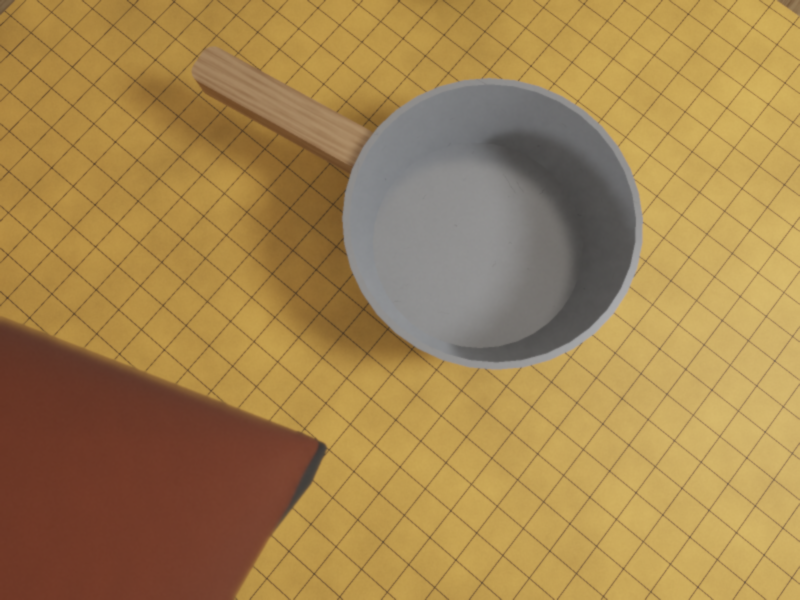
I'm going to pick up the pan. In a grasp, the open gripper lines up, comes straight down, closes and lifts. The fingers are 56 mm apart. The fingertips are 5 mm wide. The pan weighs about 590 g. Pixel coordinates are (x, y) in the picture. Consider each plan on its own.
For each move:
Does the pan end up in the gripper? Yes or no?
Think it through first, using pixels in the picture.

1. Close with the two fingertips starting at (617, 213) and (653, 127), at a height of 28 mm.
Way in: a finger hits the pan at (638, 215).
Answer: No

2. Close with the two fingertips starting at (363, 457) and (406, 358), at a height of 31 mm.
Way in: a finger hits the pan at (408, 338).
Answer: No
